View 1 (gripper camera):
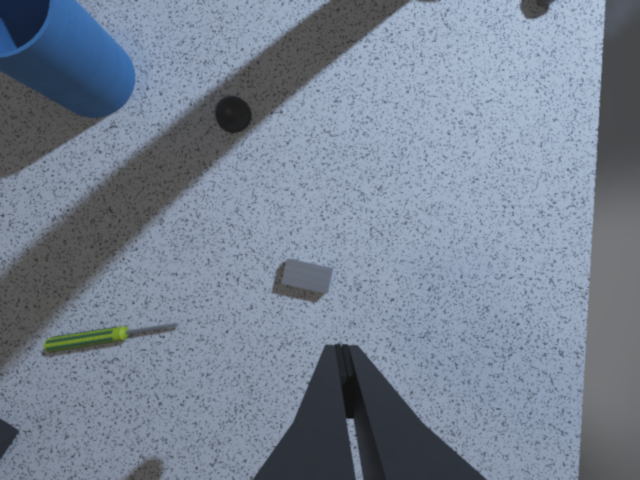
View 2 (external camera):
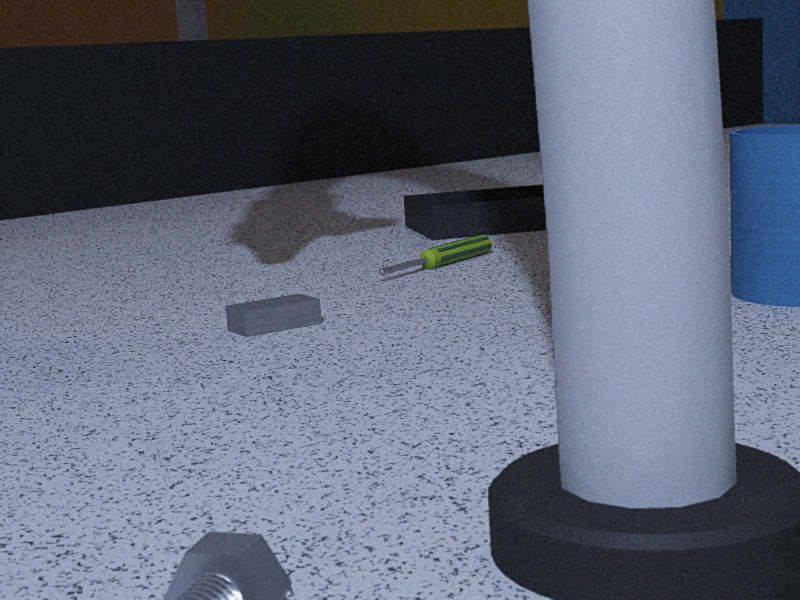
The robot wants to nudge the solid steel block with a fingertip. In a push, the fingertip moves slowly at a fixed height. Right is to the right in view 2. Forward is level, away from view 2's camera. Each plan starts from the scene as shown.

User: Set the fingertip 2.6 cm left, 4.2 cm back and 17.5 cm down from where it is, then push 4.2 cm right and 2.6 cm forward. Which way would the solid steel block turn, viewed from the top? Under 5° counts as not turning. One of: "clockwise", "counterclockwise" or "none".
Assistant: counterclockwise

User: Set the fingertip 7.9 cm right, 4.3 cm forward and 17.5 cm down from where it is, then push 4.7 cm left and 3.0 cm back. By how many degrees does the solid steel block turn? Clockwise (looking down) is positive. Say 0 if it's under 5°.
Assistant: -15

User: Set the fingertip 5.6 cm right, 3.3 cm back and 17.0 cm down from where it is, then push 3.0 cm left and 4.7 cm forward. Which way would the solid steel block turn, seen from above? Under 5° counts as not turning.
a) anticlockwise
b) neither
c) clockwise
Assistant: a
